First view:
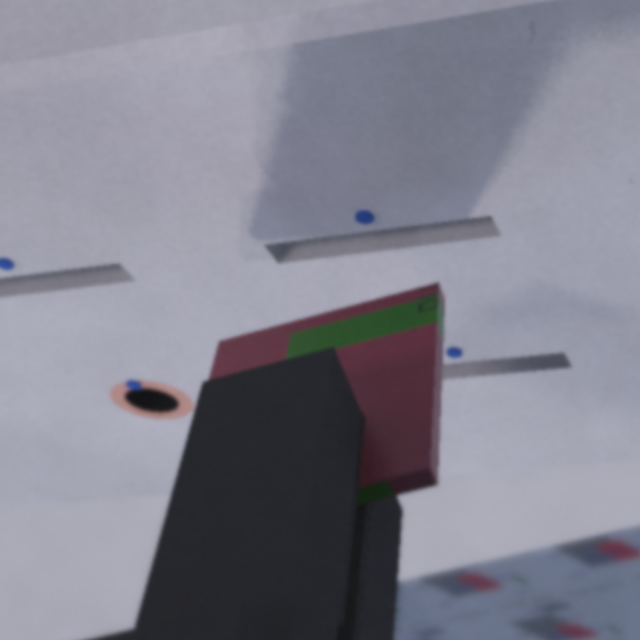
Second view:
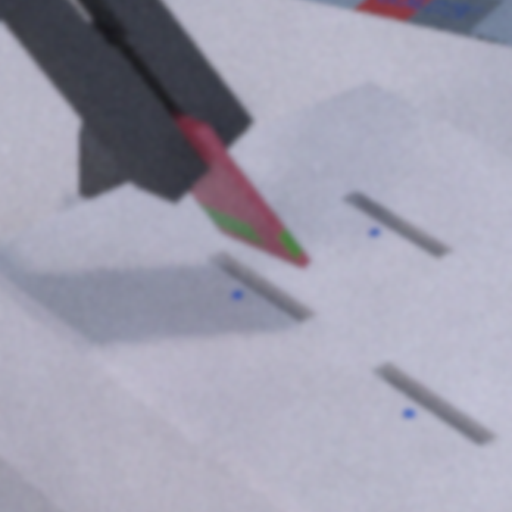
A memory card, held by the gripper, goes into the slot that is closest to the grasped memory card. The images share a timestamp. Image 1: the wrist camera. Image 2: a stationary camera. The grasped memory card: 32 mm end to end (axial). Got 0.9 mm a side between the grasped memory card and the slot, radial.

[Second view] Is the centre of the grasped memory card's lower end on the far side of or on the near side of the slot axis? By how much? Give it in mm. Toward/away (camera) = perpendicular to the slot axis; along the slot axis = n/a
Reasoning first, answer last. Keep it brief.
The second view: leading end at (266, 247), slot at (260, 285)
The first view: leading end at (331, 319), slot at (381, 240)
Let g be the gap along the axis, d the offset away from the second view's camera, and s the offset to the right in the second view
s ≈ 1.4 mm
In the second view it looks 6.1 mm out along the axis: 0.83 g + 0.55 d = 6.1
In the first view it looks -4.2 mm across the axis (right is positive): 0.98 d - 0.19 s = -4.2
Solving: g = 10.0 mm, d = -4.0 mm
Answer: Near side, 4.0 mm

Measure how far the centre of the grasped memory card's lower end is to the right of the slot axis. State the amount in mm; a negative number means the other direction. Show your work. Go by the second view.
Leading end at (266, 247), slot at (260, 285)
Gap along the axis ≈ 9.9 mm
Pushed straight in, it lands at (269, 298)
Its miss has a component of 8.3 px right
Scale that way ≈ 6.11 px/mm
Offset = 8.3 / 6.11 = 1.4 mm
Answer: 1.4

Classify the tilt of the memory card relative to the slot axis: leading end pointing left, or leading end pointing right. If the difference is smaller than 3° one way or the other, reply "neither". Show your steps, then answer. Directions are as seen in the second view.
Leading end at (266, 247)
10 mm back along its center line: (234, 206)
If it were straight, that would be at (263, 195)
The difference has a component of 29.7 px left
At about 6.27 px/mm, that's 29.7 / 6.27 = 4.7 mm
Its rear end leans asin(4.7 / 10) = 28° that way, so its leading end points right
Answer: Right

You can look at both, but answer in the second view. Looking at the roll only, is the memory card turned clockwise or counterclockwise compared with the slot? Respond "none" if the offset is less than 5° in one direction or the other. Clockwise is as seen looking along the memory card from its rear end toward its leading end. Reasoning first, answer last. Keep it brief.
Across its leading end, its midline runs from (262, 252) to (270, 243)
Matched to the slot, that would run from (262, 252) to (270, 243)
So it's rolled about 0°
Answer: none

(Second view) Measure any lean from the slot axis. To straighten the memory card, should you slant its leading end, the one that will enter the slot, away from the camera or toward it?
toward

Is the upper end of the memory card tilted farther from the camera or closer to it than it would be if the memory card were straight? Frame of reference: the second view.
closer

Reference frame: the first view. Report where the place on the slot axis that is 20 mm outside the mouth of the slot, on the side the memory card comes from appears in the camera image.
(361, 407)

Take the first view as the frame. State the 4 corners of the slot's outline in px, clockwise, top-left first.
(263, 244), (491, 215), (502, 236), (278, 263)

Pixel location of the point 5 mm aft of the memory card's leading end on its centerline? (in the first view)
(327, 344)

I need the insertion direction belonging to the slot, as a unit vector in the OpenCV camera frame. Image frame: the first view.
[0.06, -0.89, 0.46]

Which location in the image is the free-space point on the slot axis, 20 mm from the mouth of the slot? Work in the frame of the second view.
(254, 182)

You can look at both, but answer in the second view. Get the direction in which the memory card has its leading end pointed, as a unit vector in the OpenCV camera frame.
[0.58, 0.68, 0.45]

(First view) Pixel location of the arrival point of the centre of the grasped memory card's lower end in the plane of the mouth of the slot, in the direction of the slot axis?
(341, 238)
